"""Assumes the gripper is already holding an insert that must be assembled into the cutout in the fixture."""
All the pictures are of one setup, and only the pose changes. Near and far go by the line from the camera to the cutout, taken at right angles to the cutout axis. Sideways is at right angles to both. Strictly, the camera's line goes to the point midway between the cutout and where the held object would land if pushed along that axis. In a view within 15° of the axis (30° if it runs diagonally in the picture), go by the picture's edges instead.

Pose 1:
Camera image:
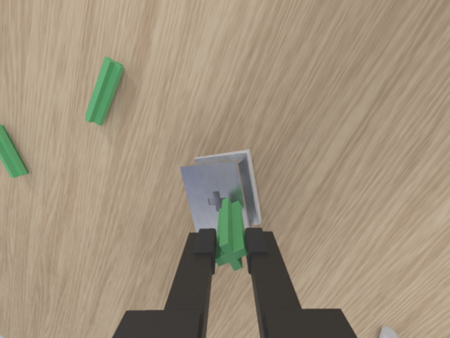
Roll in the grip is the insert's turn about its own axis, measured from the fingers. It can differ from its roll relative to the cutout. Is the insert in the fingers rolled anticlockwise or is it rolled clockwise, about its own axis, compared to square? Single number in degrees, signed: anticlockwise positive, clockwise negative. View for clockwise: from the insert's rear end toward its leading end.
25

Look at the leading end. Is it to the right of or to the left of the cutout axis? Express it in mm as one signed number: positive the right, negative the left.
10

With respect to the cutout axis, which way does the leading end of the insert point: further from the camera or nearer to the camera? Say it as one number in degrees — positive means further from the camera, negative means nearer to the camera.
16
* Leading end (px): [230, 207]
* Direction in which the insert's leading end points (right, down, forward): [0.01, -0.24, 0.97]

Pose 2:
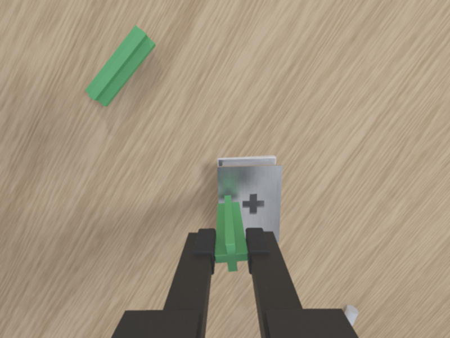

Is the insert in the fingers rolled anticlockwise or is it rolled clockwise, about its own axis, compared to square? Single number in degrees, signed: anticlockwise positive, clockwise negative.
4

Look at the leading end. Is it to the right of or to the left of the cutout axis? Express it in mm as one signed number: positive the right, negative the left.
-19

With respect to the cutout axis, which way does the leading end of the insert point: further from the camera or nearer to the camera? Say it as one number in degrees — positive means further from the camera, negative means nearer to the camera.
-2
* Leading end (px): [228, 205]
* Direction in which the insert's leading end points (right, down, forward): [-0.01, -0.28, 0.96]

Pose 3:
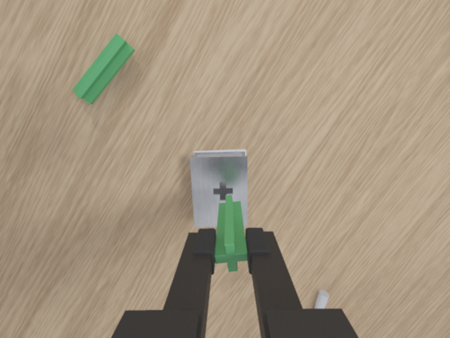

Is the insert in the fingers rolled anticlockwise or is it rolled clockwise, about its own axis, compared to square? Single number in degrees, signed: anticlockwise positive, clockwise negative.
6

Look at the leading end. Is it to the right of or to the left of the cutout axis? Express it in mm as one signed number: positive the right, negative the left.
6

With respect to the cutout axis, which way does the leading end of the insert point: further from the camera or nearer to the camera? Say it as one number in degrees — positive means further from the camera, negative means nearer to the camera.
-3
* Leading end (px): [230, 204]
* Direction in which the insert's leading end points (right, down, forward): [0.01, -0.29, 0.96]

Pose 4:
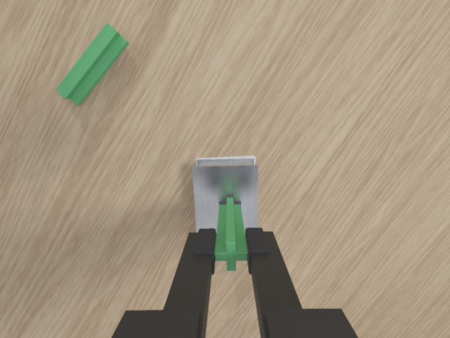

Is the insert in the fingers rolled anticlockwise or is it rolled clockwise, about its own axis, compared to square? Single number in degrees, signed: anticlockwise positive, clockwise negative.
0

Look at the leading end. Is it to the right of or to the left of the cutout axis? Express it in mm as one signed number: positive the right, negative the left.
0

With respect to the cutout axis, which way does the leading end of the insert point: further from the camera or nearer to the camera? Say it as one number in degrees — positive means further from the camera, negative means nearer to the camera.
0
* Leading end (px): [230, 207]
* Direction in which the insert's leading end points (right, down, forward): [0.01, -0.24, 0.97]

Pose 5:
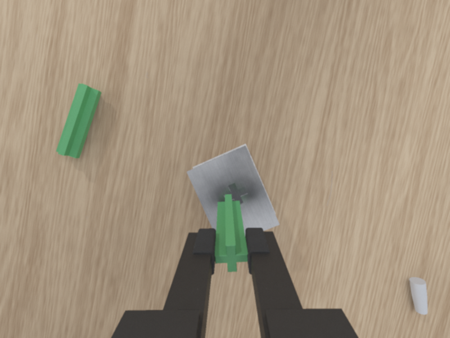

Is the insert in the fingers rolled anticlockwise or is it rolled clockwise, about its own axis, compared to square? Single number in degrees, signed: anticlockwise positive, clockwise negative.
2

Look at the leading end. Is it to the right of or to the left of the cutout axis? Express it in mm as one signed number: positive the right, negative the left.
-5

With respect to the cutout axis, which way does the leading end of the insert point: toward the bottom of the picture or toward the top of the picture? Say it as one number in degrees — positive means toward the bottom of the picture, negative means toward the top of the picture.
-11
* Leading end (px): [228, 204]
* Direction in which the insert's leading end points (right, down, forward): [-0.01, -0.31, 0.95]
